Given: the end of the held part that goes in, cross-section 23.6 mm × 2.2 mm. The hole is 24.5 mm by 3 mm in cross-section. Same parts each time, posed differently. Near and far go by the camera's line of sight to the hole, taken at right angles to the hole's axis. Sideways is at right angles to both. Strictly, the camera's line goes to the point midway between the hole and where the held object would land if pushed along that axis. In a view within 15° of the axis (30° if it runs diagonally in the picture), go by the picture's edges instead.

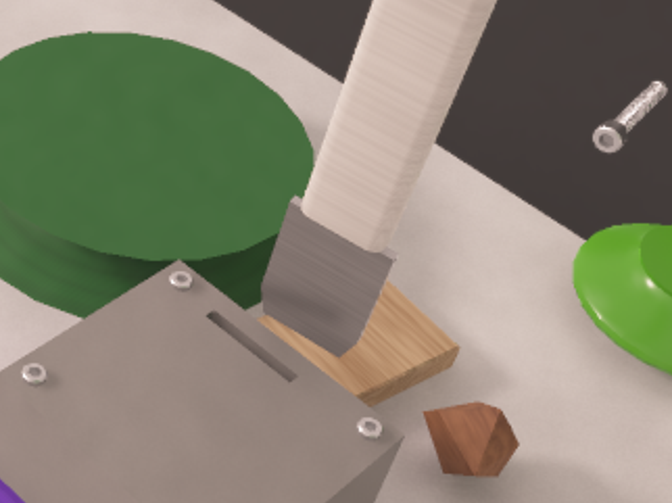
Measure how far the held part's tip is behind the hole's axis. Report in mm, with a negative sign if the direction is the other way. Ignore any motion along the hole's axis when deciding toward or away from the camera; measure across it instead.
6.4
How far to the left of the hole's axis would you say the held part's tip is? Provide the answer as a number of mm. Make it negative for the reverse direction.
-9.5
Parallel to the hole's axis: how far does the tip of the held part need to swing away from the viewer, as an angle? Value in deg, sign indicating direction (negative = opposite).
-7
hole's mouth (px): [251, 345]
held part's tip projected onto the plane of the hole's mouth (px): [299, 340]
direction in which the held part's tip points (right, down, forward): [-0.09, 0.65, 0.75]

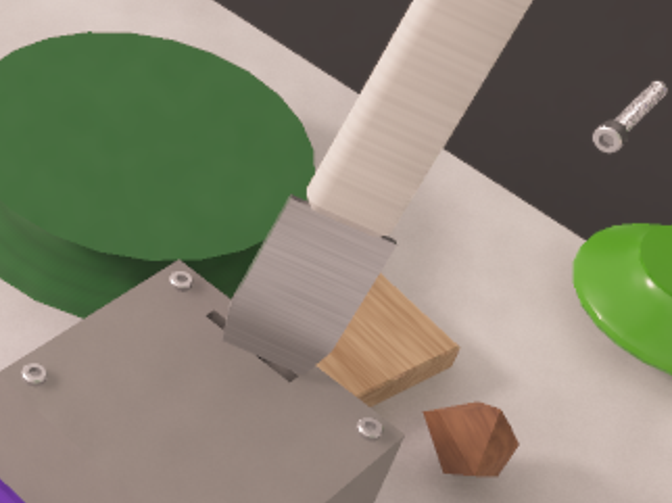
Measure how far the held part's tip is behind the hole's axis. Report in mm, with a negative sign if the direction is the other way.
-5.3
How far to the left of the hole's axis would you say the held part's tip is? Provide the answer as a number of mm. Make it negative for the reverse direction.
-3.2
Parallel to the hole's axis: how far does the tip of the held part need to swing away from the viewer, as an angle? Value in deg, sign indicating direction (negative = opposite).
18
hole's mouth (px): [251, 345]
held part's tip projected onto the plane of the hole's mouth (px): [259, 366]
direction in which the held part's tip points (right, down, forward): [-0.38, 0.82, 0.43]

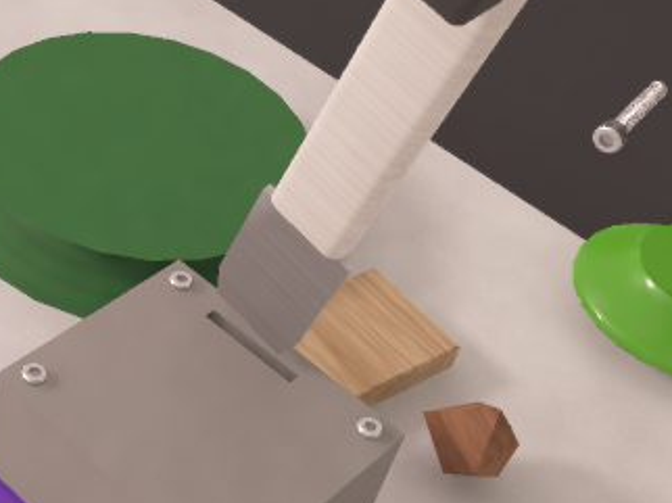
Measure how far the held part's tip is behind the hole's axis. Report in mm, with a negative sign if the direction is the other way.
2.3
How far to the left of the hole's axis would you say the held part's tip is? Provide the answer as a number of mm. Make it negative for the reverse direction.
2.0
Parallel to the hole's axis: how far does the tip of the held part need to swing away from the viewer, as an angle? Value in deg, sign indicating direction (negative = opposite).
-9
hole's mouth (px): [251, 345]
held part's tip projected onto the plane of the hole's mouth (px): [244, 335]
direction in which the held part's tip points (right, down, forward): [-0.21, 0.58, 0.79]

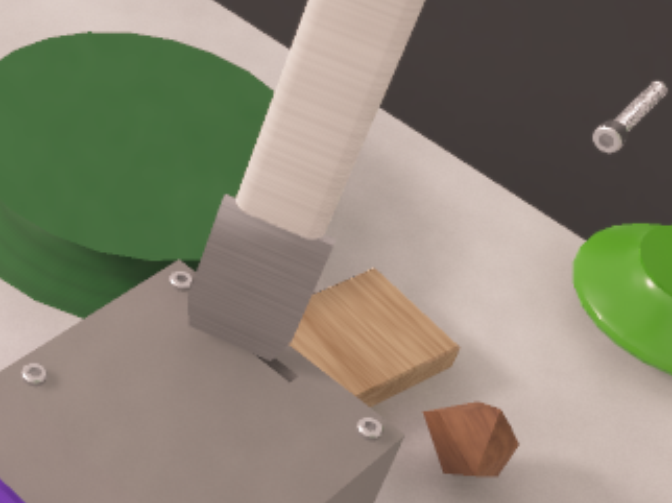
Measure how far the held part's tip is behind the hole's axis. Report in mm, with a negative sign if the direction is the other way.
-2.7
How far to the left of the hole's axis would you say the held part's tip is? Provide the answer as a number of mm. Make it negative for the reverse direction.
4.5
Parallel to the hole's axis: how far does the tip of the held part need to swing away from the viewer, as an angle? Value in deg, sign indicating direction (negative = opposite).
2
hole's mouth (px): [251, 345]
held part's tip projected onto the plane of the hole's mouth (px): [228, 347]
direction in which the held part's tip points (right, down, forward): [-0.18, 0.74, 0.65]

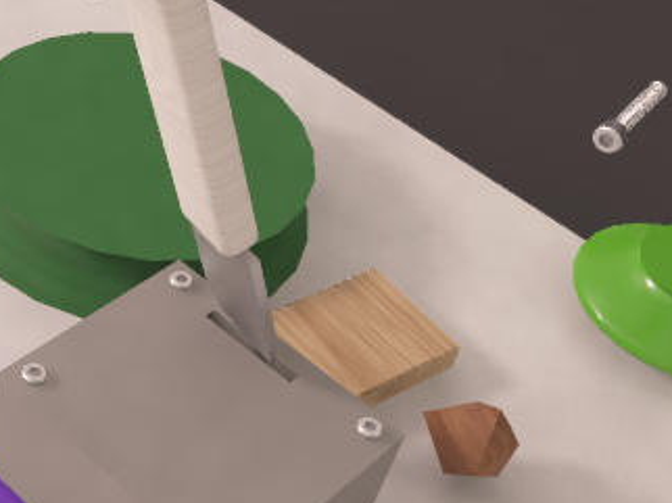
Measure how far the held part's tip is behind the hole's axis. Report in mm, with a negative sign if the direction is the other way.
1.0
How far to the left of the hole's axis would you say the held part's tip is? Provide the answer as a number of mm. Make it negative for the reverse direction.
1.6
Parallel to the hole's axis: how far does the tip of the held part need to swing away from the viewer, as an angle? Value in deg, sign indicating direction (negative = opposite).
-13
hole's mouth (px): [251, 345]
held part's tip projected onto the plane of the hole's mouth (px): [244, 340]
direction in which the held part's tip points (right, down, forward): [0.25, 0.64, 0.72]

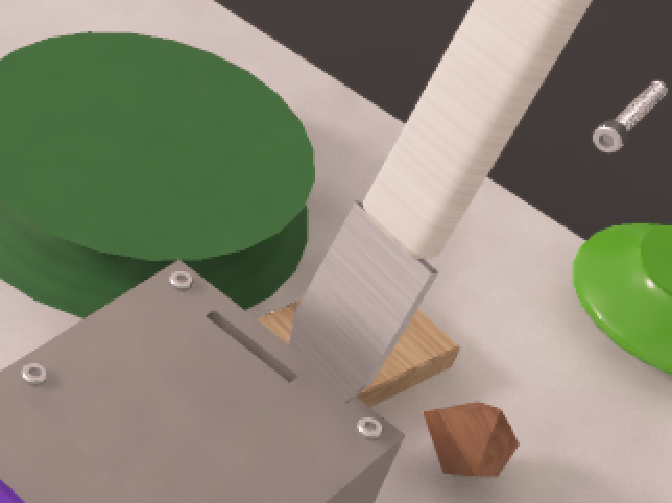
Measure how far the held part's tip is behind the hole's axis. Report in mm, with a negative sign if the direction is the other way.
-5.4
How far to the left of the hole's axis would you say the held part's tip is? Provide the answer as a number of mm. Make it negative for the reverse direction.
-15.0
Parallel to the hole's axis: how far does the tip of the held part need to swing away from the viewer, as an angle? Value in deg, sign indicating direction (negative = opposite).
16
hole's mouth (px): [251, 345]
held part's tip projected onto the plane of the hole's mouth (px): [312, 386]
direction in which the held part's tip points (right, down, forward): [-0.34, 0.81, 0.47]

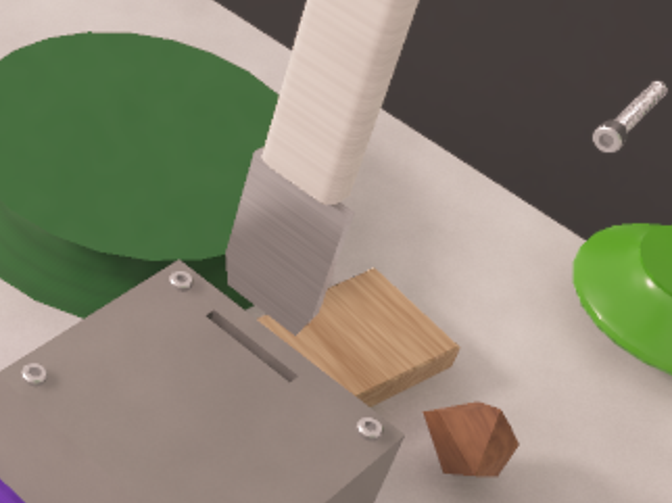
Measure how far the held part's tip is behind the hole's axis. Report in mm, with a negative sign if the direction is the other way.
0.0
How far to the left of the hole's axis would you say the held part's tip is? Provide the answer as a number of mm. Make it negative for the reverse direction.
0.0
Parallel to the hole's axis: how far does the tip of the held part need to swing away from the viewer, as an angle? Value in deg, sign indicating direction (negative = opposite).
0
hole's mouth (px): [251, 345]
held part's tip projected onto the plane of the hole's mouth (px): [251, 345]
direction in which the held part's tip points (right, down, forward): [-0.11, 0.74, 0.67]

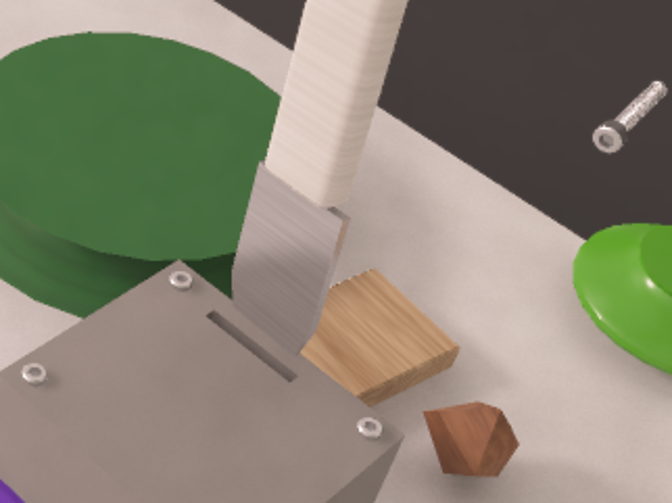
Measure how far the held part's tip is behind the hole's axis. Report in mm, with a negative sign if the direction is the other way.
-1.4
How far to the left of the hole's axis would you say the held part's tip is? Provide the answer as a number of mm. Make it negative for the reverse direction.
-1.8
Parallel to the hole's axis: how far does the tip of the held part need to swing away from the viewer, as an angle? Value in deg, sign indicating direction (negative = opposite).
9
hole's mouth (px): [251, 345]
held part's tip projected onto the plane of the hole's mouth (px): [257, 352]
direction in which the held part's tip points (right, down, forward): [-0.13, 0.83, 0.54]
